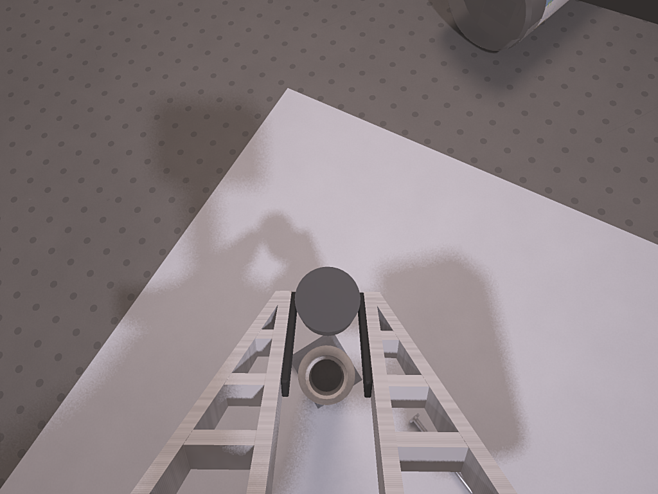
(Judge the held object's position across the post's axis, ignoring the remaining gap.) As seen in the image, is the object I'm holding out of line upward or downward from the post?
upward
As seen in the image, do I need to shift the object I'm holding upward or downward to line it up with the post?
downward
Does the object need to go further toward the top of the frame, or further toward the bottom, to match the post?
Further toward the bottom
